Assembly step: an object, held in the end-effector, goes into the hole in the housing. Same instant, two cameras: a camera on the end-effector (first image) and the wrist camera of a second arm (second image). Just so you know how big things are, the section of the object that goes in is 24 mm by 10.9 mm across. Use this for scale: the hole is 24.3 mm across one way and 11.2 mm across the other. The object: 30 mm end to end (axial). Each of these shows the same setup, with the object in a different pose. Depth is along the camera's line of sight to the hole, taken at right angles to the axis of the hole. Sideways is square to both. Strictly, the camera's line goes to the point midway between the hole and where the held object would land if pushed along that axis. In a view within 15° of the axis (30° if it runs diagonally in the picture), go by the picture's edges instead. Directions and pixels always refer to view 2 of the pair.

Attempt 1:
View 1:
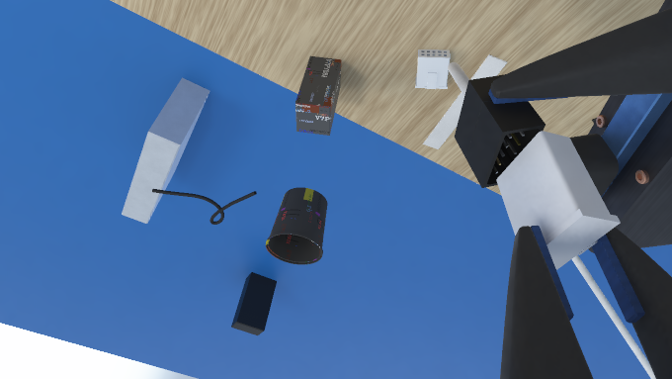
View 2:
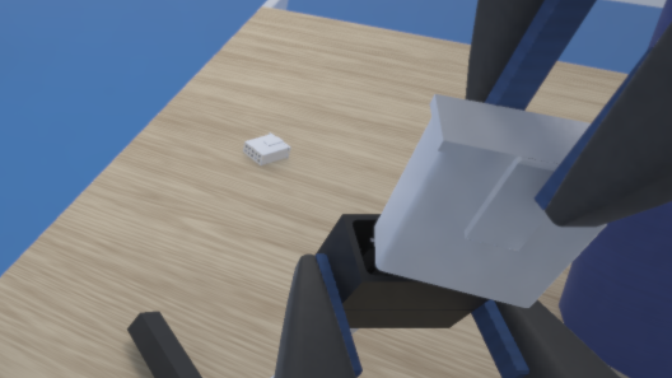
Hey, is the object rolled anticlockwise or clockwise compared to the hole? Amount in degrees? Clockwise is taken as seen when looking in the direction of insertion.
Clockwise, 19°

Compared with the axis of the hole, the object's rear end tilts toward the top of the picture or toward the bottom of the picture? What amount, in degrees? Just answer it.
Up, 8°

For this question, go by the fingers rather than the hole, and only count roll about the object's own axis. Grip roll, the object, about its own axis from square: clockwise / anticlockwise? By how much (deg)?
Clockwise, 19°

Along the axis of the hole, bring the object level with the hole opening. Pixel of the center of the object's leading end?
(440, 271)

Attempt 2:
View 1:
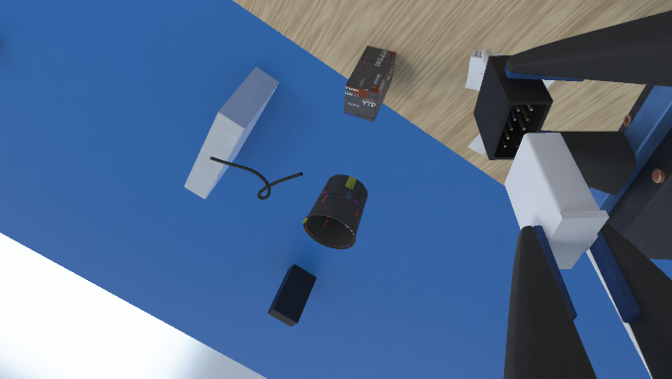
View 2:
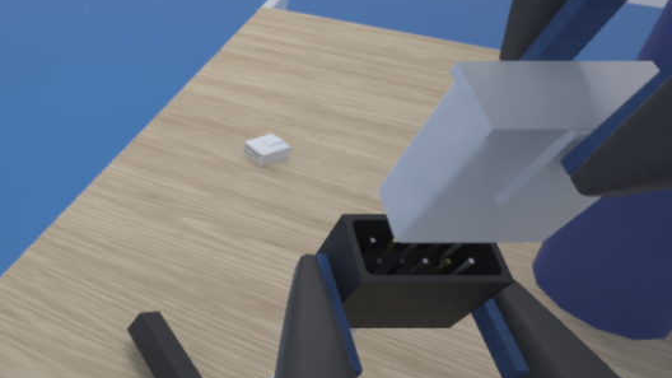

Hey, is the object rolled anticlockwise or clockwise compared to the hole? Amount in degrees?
0°

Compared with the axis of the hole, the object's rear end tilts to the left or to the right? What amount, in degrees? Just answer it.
0°

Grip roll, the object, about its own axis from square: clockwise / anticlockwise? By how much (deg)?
0°

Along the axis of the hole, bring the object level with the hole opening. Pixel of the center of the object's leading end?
(425, 246)

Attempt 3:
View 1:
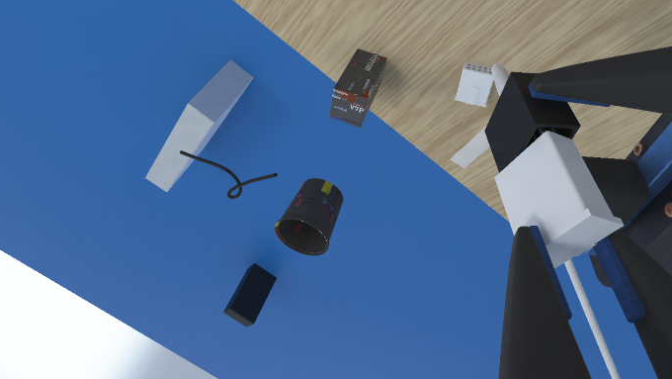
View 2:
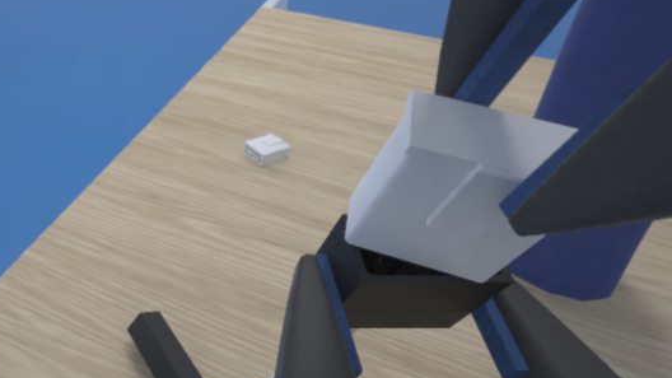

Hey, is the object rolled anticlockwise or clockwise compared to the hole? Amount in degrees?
Clockwise, 20°

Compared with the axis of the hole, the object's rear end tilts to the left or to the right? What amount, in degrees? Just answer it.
0°

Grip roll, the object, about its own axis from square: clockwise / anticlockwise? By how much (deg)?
Clockwise, 26°

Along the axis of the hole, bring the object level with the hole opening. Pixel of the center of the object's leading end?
(413, 238)
